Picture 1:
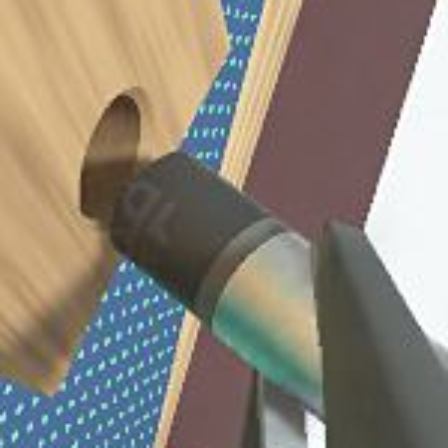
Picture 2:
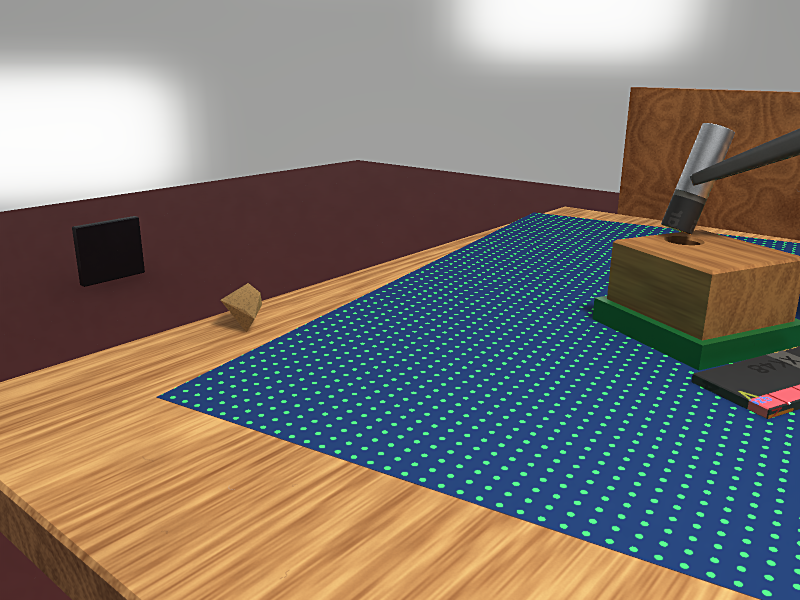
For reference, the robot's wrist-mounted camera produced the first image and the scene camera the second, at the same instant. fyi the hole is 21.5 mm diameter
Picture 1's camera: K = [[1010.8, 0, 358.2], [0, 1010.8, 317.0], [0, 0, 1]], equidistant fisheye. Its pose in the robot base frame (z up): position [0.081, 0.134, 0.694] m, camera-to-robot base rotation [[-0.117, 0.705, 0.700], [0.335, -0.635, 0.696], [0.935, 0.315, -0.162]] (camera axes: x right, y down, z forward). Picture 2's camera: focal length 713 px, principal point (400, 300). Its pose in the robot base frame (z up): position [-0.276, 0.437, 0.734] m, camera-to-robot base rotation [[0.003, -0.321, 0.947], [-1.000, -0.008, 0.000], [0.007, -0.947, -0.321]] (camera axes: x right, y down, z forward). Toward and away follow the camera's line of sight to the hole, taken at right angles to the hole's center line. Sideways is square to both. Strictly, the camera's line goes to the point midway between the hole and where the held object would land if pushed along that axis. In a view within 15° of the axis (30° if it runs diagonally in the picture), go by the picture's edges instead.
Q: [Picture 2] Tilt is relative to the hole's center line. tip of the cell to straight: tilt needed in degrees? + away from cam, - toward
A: +14°
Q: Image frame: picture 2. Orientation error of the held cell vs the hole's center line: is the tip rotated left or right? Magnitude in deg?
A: Left, 14°
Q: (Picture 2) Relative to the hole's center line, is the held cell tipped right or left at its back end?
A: Right
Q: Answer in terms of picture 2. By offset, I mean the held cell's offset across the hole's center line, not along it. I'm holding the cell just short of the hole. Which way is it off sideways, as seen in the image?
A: Left.
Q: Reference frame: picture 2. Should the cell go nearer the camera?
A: Yes
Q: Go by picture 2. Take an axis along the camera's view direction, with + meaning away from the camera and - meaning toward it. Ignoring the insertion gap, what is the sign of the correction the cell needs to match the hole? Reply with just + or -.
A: -
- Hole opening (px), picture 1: (118, 160)
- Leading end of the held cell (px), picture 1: (154, 201)
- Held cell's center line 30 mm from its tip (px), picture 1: (281, 304)
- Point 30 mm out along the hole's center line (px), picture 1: (284, 211)
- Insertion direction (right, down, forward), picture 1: [-0.94, -0.32, 0.16]
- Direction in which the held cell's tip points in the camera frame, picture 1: [-0.76, -0.59, 0.28]
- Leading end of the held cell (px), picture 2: (676, 229)
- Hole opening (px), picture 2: (684, 240)
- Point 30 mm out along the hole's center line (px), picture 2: (690, 195)
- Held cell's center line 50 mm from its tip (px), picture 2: (706, 157)
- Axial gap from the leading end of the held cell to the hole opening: 5.2 mm
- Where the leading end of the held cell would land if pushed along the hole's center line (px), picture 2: (675, 237)
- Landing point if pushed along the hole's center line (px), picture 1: (128, 193)
